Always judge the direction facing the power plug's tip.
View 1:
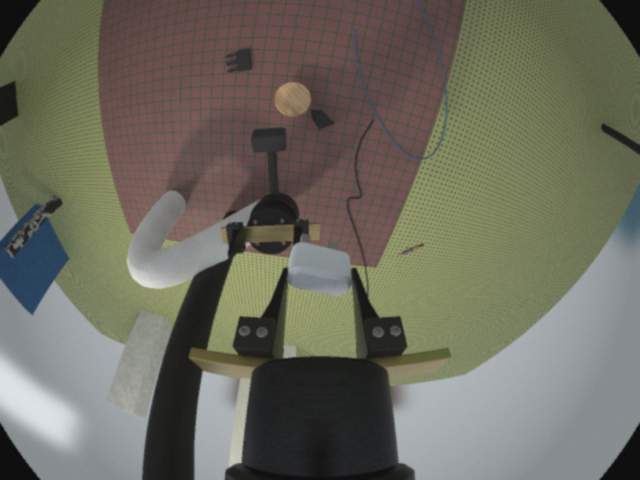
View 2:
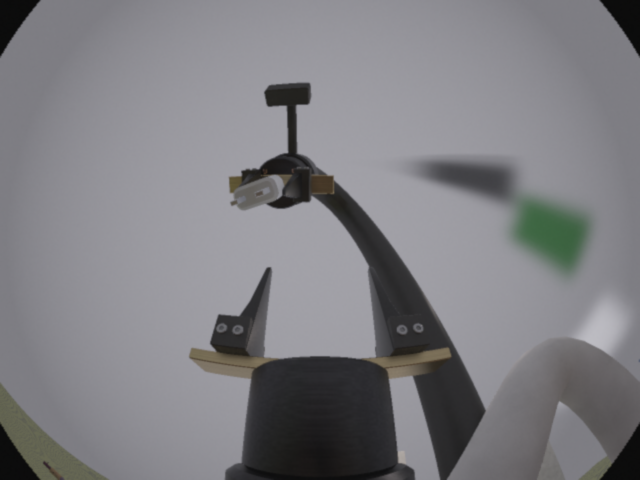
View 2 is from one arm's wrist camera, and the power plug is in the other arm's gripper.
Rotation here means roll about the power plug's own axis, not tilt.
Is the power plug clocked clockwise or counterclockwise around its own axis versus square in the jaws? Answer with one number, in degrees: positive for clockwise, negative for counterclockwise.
-18
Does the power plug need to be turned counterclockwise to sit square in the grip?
No
